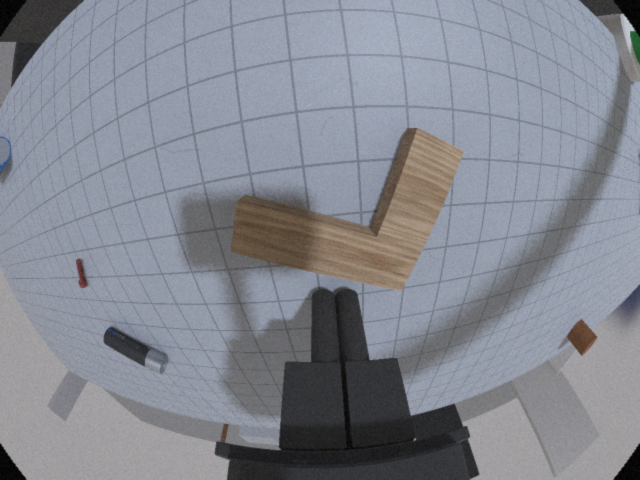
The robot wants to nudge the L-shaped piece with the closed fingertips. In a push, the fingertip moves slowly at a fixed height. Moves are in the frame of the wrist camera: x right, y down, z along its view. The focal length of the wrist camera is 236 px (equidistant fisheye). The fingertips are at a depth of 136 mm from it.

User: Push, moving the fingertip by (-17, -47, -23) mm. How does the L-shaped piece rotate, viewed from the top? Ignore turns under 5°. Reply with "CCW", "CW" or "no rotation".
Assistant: CW

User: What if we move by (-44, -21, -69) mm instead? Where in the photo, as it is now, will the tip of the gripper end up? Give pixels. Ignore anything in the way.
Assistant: (206, 281)

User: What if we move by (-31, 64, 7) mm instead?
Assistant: (288, 380)

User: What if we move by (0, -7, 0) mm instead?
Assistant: (334, 286)
